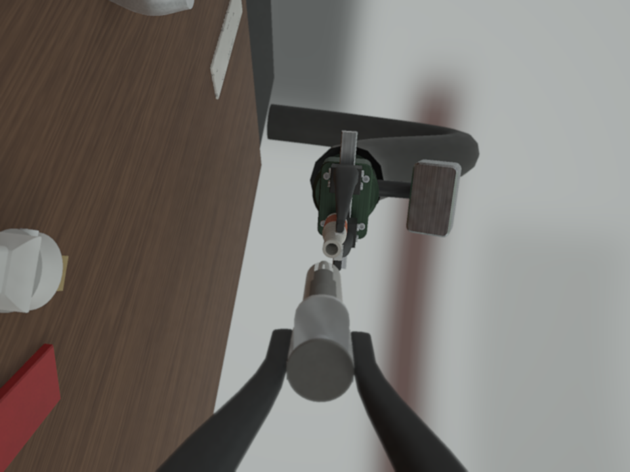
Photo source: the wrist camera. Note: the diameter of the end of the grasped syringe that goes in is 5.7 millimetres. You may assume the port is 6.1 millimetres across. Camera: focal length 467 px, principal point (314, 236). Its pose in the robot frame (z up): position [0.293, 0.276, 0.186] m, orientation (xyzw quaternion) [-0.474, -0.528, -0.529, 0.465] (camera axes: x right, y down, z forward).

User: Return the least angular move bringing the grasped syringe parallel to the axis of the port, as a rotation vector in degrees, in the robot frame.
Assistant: [3, 1, 3]
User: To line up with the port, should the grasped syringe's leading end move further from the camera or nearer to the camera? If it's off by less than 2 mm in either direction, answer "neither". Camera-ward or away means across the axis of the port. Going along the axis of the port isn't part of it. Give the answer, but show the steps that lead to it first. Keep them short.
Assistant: Leading end at (323, 265), port at (331, 249)
Gap along the axis ≈ 24.7 mm
Pushed straight in, it lands at (327, 248)
Its miss has a component of 0.4 px nearer to the camera
Scale that way ≈ 2.0 px/mm
Offset = 0.4 / 2.0 = 0.2 mm
Answer: neither
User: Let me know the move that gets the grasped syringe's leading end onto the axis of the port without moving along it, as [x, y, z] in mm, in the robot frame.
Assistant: [0.3, 0.0, 2.1]
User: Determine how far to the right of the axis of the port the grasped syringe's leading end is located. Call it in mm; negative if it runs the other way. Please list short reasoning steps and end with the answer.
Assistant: Leading end at (323, 265), port at (331, 249)
Gap along the axis ≈ 24.7 mm
Pushed straight in, it lands at (327, 248)
Its miss has a component of 4.5 px to the left
Scale that way ≈ 2.1 px/mm
Offset = 4.5 / 2.1 = 2.1 mm
Answer: -2.1
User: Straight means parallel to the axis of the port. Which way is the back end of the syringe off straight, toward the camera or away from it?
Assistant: Toward the camera, by 3°.
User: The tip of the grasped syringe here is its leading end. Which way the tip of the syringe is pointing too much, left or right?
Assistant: It points too much to the left.
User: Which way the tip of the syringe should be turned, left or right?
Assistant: It should be turned to the right.
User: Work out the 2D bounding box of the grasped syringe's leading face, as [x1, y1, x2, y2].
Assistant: [318, 260, 329, 270]
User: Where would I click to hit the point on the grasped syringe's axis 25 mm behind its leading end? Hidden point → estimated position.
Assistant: (323, 285)
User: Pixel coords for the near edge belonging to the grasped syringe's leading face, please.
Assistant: (324, 260)
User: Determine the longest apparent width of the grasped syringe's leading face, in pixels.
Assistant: 11
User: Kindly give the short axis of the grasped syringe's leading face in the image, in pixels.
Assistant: 10
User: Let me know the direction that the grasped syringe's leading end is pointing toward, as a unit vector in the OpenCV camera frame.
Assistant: [0.03, -0.23, 0.97]
